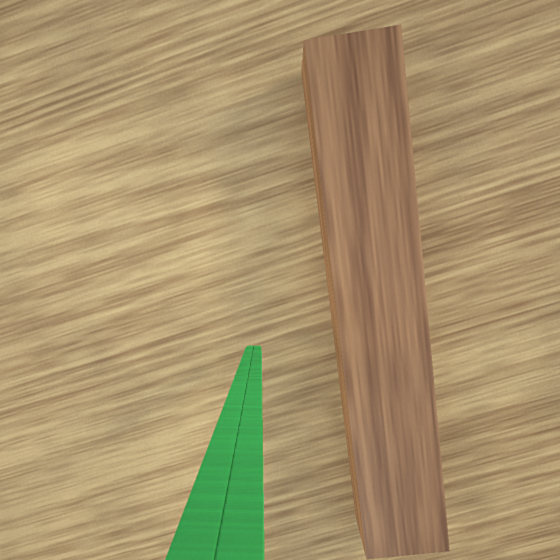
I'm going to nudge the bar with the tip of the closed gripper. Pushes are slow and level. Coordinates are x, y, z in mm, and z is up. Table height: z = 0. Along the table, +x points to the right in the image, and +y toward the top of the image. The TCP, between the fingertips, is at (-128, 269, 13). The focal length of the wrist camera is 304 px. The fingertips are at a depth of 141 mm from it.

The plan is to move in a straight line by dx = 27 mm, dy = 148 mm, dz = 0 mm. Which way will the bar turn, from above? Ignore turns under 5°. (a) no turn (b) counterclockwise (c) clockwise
a

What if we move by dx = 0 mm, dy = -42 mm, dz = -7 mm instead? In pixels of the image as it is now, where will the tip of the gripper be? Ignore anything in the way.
(256, 426)

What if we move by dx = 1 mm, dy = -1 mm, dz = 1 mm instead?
(256, 352)

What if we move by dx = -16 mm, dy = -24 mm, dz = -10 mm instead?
(225, 387)

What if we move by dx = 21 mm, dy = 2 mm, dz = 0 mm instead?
(299, 345)
